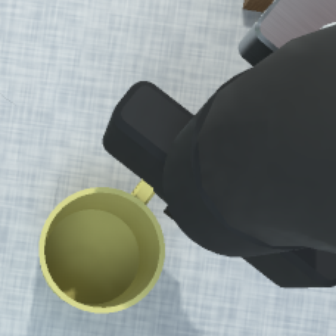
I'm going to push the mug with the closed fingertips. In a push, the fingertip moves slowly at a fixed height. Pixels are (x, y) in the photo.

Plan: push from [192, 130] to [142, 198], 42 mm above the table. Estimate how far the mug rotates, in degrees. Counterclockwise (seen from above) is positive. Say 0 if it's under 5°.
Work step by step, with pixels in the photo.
In the photo, it goes mostly down.
The center of mass is at [100, 247].
The push's line passes through the center of mass.
Pushing down, through the center of mass, slides it with almost no turn.
Answer: 0
